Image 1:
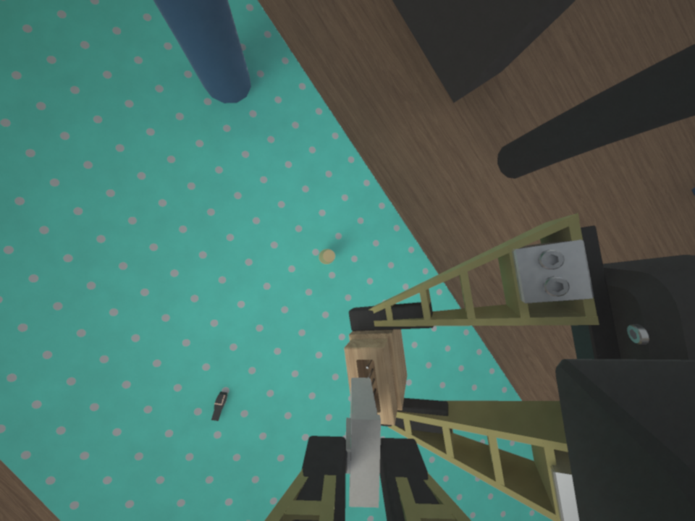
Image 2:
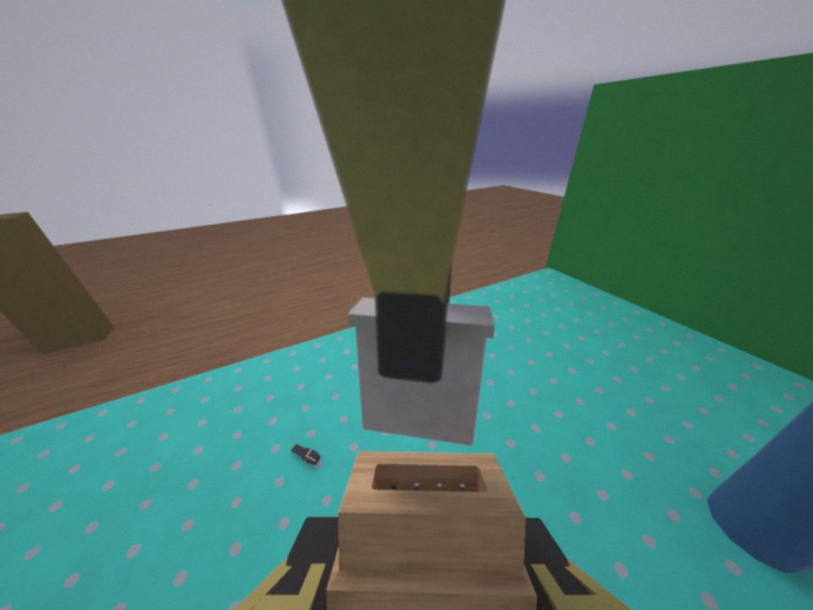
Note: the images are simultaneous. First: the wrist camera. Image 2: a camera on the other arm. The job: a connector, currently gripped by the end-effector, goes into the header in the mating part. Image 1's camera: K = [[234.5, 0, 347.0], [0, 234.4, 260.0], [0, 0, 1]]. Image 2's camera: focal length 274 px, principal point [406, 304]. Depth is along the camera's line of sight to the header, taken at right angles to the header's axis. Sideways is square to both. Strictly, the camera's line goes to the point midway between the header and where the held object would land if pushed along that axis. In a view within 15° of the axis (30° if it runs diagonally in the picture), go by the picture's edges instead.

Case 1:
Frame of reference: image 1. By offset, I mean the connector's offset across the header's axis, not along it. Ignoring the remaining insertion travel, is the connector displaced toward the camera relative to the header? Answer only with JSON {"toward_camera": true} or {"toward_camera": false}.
{"toward_camera": false}
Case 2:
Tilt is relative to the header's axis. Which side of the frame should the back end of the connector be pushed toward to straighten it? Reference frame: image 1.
Left
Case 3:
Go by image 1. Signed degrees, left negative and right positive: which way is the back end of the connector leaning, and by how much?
+16°
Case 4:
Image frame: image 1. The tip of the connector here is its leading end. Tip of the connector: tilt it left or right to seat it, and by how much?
Right by 16°
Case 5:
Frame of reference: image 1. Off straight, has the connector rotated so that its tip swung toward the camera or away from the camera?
Away from the camera
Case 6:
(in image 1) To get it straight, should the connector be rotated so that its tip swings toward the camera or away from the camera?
Toward the camera
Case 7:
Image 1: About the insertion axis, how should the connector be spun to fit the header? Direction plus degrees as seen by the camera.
CCW 9°
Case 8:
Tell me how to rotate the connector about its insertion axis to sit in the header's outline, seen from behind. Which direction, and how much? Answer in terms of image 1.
Counterclockwise, 9 degrees
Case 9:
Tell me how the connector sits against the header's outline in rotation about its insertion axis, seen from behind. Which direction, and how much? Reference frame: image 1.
Clockwise, 9 degrees
